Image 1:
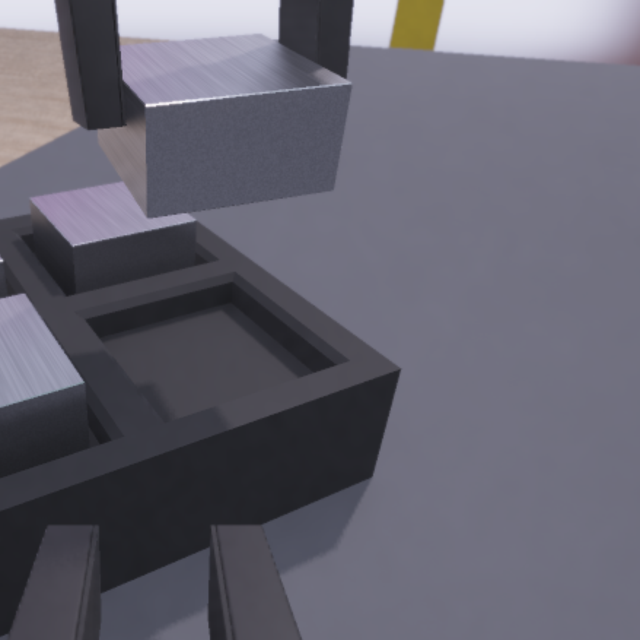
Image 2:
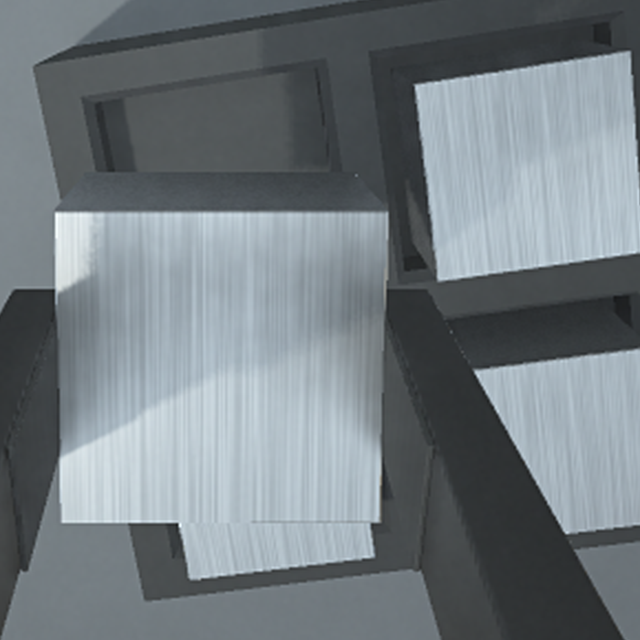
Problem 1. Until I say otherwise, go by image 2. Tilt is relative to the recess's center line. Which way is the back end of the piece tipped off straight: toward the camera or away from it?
The back end is tipped toward the camera.
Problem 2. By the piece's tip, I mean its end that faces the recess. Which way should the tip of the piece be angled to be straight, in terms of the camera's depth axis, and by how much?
Toward the camera, 4°
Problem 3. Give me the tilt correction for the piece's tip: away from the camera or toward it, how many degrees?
Toward the camera, 4°
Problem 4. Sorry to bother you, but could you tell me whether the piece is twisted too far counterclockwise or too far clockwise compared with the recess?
Clockwise
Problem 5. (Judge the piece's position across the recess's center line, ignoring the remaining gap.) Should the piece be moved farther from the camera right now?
No
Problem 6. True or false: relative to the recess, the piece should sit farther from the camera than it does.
False
